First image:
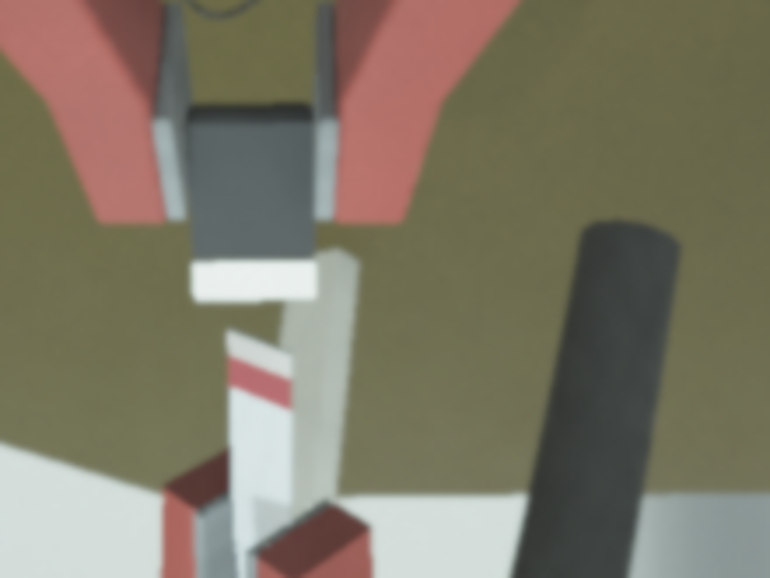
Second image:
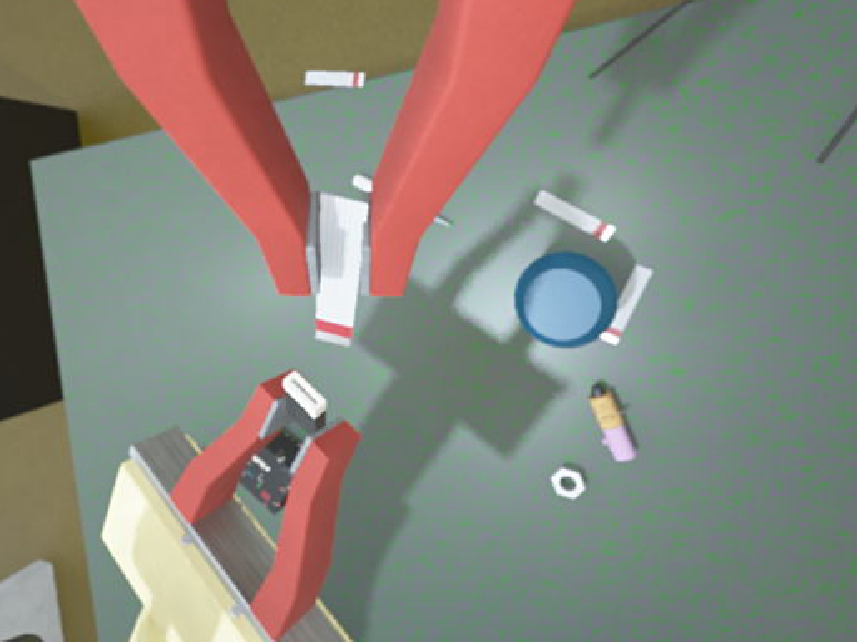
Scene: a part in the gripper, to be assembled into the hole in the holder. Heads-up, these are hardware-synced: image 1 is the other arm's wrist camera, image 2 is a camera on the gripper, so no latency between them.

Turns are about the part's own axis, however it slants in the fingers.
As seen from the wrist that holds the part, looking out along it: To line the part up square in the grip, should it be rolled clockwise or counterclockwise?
Counterclockwise
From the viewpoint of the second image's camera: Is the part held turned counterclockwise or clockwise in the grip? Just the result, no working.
Clockwise
